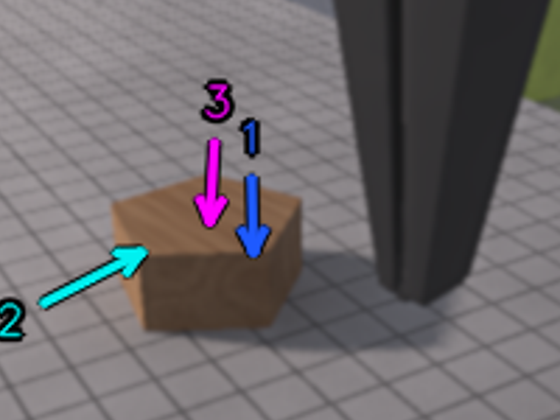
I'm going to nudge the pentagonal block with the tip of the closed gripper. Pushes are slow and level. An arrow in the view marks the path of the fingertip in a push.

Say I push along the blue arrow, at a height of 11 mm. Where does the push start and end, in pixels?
From (251, 178) to (253, 252)

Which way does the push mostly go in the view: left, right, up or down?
down

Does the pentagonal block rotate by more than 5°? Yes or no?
Yes
